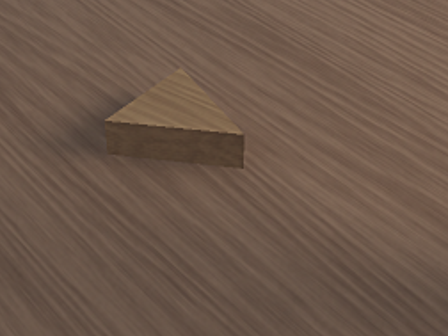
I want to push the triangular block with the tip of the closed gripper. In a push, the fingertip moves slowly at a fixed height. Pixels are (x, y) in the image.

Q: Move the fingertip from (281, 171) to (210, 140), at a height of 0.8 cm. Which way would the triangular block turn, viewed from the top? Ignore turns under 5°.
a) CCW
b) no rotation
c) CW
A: b
